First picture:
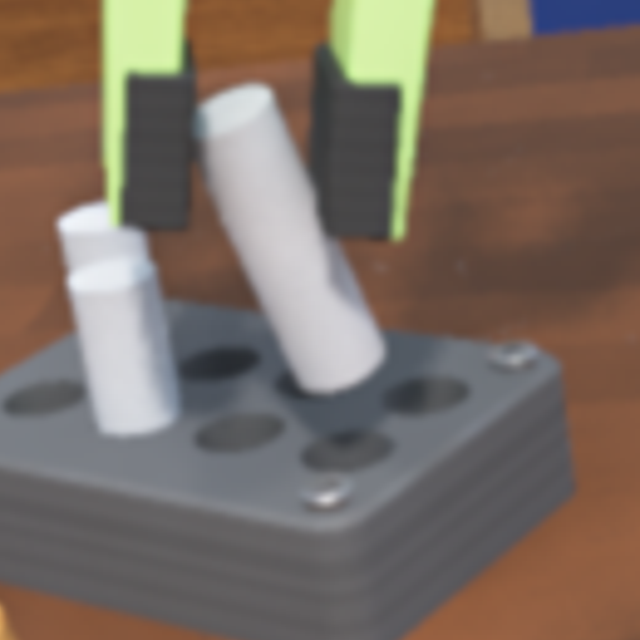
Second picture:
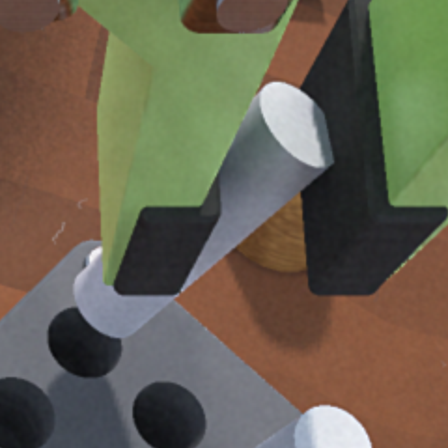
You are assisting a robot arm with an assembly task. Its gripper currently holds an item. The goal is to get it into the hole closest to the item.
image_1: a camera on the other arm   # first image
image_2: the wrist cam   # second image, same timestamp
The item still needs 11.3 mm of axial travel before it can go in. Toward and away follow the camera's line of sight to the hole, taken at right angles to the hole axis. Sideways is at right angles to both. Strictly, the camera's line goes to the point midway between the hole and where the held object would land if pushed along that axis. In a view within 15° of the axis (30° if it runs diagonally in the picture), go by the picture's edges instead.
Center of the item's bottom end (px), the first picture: [341, 364]
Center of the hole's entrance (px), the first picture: [347, 451]
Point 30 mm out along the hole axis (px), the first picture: [309, 218]
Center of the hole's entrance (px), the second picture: [84, 342]
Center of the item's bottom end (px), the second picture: [107, 302]
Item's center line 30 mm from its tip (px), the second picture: [265, 156]
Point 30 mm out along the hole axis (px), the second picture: [174, 225]
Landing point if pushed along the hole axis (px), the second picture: [78, 340]
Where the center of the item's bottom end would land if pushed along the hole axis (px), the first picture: [355, 450]

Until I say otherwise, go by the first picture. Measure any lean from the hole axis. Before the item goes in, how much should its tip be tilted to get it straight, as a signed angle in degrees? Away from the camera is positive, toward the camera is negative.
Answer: -6°

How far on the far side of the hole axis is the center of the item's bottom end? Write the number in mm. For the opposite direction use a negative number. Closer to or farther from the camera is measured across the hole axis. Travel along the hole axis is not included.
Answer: -0.1

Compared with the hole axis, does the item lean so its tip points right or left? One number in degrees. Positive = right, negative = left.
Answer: 14

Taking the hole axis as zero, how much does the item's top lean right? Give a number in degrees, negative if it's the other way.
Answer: -14

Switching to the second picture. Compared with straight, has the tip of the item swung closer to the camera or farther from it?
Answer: closer

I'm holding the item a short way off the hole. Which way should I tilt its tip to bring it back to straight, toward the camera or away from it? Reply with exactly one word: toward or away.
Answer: away
